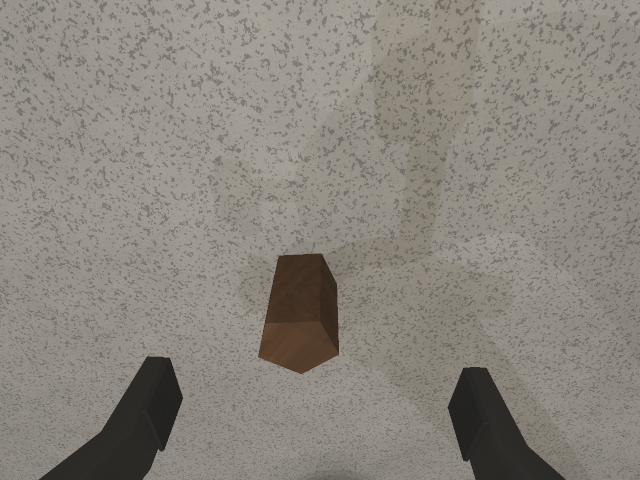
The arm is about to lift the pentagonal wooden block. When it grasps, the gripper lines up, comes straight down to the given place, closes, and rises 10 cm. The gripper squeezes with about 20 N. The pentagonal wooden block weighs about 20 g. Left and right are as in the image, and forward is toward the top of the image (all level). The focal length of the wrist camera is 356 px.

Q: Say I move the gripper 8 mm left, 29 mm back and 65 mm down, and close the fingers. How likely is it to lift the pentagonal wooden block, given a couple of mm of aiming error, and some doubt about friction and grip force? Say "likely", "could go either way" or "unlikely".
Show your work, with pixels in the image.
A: Open fingertips: (220, 299) and (388, 305)
Their height above the table: 9 mm
Way in: clear.
The fingers overlap it by 35 mm from their tips.
Width at the pads: 33 mm
Once gripped, the pads press on it head-on.
Weight: about 20 g
Center of mass: (300, 308), 9 mm horizontally from the middle of where it's gripped
The pads can hold that.
Answer: likely

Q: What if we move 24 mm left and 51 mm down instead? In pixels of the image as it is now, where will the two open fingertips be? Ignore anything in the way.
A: (162, 271) and (361, 278)

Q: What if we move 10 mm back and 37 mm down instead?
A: (215, 312) and (422, 319)

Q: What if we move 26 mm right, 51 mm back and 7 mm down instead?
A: (276, 441) and (487, 448)

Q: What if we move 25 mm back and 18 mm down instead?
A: (208, 377) and (427, 385)

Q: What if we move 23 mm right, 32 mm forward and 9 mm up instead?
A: (232, 330) and (594, 342)

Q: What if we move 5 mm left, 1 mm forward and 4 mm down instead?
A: (166, 364) and (436, 373)

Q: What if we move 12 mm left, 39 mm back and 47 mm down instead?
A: (204, 340) and (382, 346)
